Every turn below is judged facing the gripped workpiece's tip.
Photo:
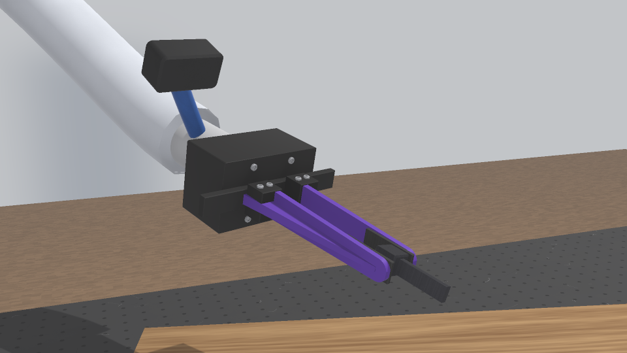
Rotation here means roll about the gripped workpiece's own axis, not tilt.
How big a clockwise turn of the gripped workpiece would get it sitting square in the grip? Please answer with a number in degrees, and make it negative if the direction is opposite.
-12
